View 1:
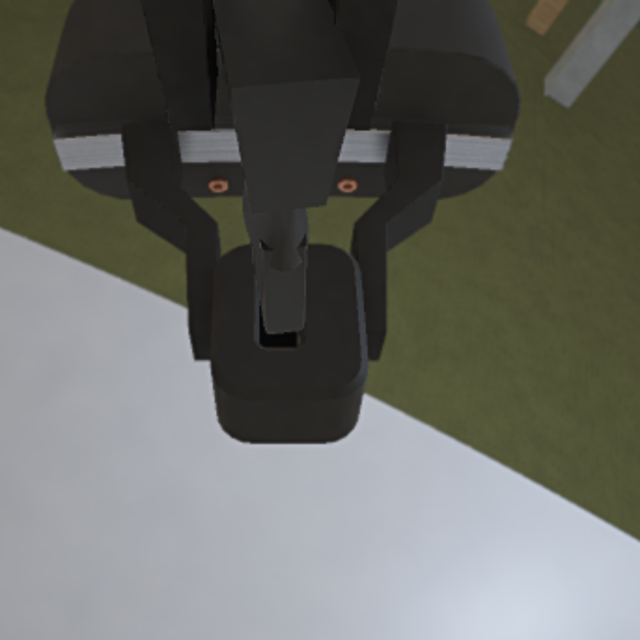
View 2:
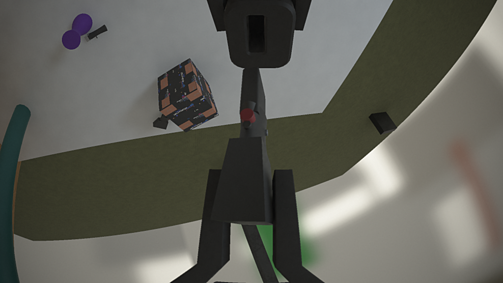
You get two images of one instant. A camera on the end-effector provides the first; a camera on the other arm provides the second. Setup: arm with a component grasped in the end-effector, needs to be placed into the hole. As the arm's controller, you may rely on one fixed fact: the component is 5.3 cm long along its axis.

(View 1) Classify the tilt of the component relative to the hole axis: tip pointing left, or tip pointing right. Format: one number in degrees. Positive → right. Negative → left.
1
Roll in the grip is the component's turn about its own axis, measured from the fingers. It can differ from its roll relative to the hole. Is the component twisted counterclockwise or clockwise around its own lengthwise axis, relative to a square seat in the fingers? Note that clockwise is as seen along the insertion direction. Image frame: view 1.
Counterclockwise
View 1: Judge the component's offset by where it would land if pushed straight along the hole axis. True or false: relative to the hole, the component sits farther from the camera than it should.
False
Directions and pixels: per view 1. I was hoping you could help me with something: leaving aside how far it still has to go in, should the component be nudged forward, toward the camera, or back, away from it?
back
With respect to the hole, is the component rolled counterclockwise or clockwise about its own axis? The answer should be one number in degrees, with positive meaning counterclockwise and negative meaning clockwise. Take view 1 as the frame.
8
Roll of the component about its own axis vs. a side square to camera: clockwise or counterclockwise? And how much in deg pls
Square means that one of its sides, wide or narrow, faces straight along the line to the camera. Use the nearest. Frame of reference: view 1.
8° counterclockwise
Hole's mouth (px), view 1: (279, 301)
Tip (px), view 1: (276, 288)
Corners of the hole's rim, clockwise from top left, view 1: (259, 262), (297, 262), (300, 345), (259, 345)
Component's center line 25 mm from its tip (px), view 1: (274, 175)
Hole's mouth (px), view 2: (256, 36)
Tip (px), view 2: (254, 83)
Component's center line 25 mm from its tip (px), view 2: (253, 139)
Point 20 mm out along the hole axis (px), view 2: (255, 68)
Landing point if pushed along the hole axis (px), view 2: (255, 55)
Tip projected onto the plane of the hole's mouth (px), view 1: (276, 349)
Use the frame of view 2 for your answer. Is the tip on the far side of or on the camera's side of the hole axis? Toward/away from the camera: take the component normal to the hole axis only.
Far side
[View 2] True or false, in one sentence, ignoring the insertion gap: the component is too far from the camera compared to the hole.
True, it is too far from the camera.
